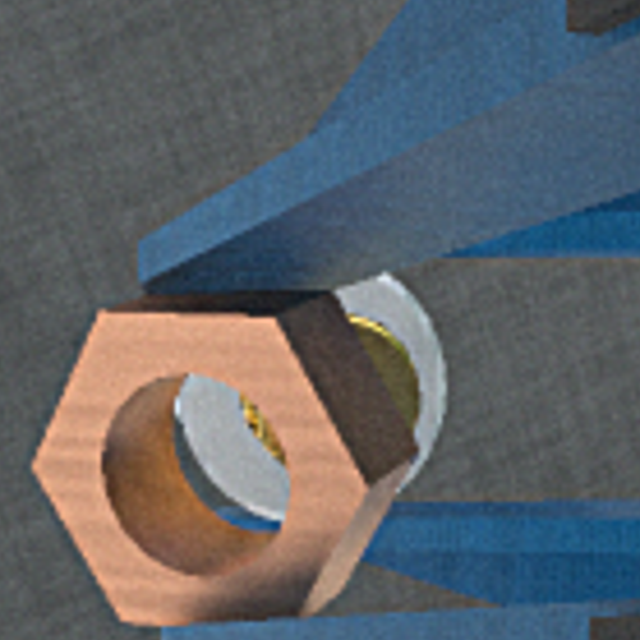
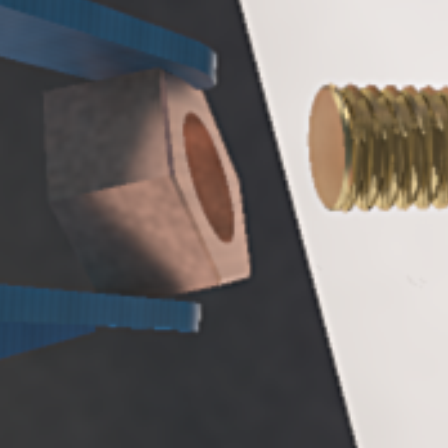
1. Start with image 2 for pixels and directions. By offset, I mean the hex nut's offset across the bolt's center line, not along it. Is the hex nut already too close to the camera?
No

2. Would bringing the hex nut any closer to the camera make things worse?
No

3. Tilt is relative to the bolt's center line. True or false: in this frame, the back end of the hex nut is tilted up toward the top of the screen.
False

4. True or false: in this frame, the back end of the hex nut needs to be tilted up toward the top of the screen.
True

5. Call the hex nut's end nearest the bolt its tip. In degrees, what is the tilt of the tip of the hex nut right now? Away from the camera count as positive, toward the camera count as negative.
-25°

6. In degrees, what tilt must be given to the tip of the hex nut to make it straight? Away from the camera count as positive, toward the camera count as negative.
+25°

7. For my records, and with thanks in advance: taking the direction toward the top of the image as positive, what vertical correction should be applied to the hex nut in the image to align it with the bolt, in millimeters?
+2.2 mm

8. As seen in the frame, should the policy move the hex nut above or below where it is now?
Above
